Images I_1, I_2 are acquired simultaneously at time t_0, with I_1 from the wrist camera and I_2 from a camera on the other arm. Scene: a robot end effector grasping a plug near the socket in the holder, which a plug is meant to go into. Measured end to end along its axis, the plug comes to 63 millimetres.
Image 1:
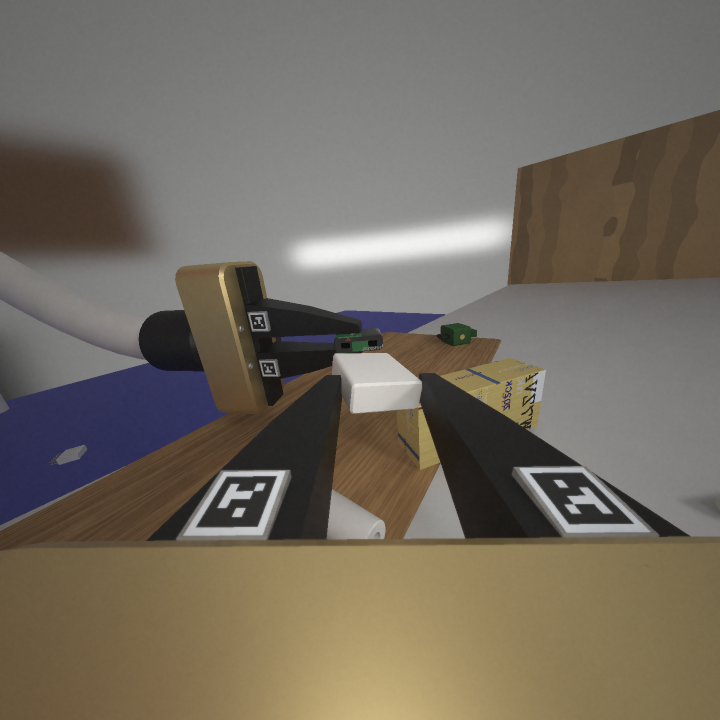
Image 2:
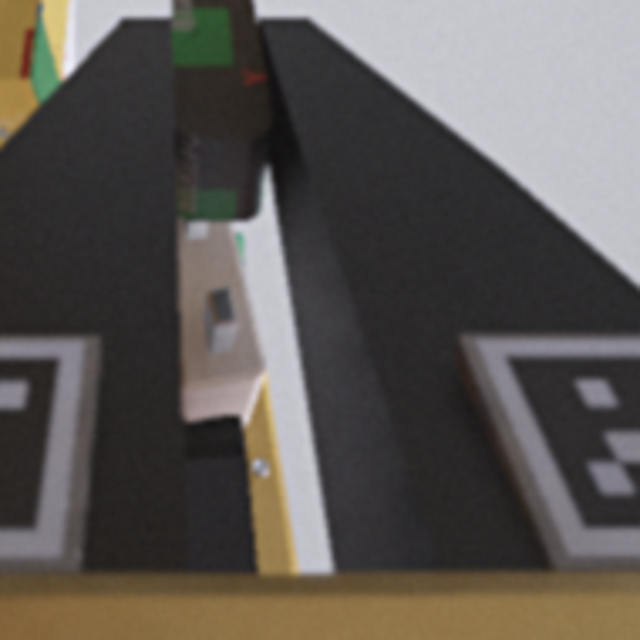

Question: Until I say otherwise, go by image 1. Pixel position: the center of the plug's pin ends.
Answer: (353, 355)
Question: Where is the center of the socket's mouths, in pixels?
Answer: (359, 344)
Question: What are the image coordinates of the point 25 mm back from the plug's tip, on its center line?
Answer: (364, 368)
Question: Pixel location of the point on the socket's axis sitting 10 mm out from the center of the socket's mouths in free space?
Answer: (359, 348)
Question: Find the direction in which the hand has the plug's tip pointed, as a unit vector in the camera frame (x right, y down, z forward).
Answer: [-0.30, -0.33, 0.90]
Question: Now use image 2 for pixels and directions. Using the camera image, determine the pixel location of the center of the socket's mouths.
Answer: (209, 126)
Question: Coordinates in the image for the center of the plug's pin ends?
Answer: (209, 243)
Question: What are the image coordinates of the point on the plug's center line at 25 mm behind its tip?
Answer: (203, 291)
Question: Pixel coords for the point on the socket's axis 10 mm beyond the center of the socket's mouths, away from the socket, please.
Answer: (208, 166)
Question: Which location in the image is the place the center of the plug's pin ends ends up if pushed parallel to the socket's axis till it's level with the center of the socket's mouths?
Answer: (213, 148)
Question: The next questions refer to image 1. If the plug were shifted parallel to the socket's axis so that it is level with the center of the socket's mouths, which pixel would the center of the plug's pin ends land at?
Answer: (352, 344)
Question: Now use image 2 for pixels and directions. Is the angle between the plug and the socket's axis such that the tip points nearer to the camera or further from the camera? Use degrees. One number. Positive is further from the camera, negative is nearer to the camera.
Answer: -15
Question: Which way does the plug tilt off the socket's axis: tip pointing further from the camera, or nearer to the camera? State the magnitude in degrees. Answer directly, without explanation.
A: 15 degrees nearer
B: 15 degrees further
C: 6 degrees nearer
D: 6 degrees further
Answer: A
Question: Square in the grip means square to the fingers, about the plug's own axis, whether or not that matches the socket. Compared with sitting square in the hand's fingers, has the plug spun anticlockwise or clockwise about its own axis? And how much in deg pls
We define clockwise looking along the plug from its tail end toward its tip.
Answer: 7 degrees clockwise
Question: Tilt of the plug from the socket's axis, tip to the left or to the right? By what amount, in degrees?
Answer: 2 degrees right
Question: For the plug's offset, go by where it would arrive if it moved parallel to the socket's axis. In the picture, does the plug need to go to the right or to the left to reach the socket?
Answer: It needs to go to the left.
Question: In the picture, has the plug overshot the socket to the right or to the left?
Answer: It has overshot to the right.
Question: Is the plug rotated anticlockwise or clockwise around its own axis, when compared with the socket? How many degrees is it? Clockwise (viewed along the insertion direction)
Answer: 10 degrees clockwise
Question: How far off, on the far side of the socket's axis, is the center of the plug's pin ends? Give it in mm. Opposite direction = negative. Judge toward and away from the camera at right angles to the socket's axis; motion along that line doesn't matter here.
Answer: -5.0
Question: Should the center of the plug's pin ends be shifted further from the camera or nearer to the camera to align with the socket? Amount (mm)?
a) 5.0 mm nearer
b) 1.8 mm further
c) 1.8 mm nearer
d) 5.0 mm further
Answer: d
